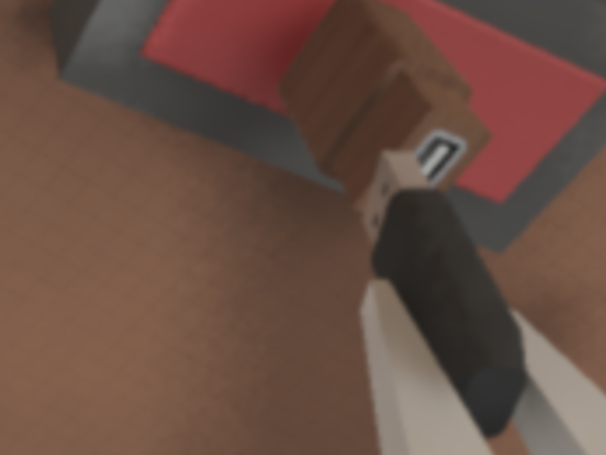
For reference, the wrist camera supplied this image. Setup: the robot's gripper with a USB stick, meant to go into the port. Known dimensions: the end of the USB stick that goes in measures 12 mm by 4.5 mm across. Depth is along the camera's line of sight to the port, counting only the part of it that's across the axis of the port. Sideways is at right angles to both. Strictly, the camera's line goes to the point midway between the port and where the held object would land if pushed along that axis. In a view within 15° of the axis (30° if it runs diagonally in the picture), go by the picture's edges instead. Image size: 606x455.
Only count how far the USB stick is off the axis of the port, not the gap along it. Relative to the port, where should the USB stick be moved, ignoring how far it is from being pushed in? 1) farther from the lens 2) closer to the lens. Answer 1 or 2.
1
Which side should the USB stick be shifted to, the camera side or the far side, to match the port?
The far side, 7 mm.
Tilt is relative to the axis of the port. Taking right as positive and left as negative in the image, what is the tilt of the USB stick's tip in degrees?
3°
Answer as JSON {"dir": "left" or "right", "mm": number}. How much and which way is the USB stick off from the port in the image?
{"dir": "left", "mm": 5}
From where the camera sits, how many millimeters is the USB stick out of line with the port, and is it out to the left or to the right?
5 mm, to the left
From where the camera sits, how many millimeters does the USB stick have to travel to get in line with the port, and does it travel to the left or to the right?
5 mm, to the right
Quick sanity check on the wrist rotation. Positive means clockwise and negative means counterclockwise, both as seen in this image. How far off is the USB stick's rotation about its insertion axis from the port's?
-23°
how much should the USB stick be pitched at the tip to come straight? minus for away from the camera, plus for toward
+6°
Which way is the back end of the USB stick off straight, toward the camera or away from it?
Toward the camera, by 6°.
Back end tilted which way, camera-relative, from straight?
Toward the camera.
